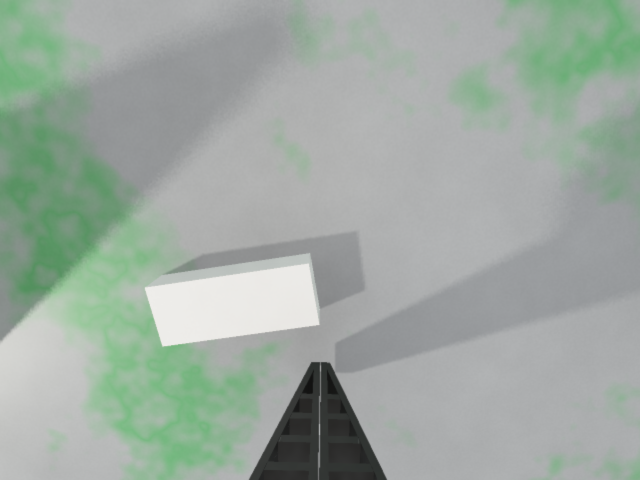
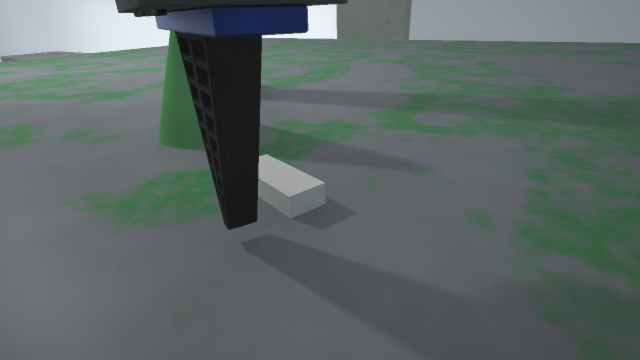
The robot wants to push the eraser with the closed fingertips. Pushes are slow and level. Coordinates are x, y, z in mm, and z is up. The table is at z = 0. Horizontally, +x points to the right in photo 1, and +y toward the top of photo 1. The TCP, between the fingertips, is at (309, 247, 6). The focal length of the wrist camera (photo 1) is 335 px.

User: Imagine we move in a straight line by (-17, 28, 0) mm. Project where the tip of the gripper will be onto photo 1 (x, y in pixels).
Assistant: (265, 299)

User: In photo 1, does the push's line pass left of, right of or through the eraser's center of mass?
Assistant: Right of it

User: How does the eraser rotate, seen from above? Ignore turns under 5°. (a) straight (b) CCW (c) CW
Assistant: b

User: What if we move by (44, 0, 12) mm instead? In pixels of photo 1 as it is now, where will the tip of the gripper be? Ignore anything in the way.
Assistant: (466, 405)
